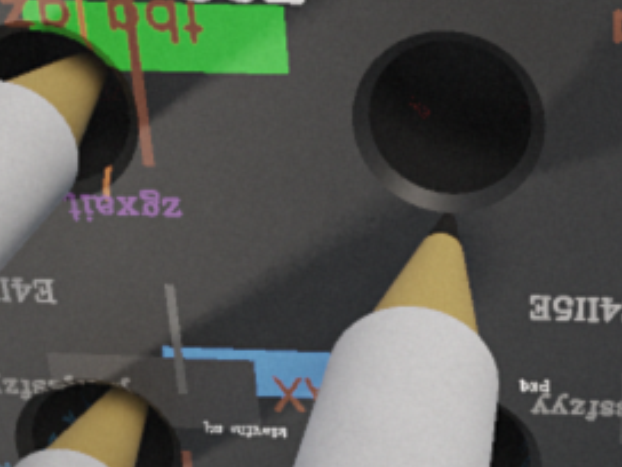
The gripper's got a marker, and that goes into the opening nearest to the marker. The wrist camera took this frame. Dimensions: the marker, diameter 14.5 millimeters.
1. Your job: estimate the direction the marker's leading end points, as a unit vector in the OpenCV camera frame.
[0.03, -0.45, 0.89]
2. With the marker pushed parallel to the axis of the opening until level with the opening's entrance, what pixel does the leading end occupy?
(453, 199)
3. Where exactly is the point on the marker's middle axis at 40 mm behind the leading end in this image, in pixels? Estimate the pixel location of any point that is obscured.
(402, 430)
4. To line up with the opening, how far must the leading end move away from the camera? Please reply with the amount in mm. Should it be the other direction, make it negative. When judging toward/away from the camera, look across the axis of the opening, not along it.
-8.2
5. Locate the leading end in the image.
(448, 218)
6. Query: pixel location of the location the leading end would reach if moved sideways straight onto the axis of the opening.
(442, 142)
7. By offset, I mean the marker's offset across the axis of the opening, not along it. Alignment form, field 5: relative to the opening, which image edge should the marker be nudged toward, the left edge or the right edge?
Left edge
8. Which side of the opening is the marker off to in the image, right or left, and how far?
Right, 2.8 mm
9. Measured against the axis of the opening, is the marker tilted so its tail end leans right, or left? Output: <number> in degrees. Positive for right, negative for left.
1
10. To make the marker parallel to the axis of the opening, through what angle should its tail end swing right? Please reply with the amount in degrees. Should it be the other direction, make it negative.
-1
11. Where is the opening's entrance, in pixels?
(448, 124)
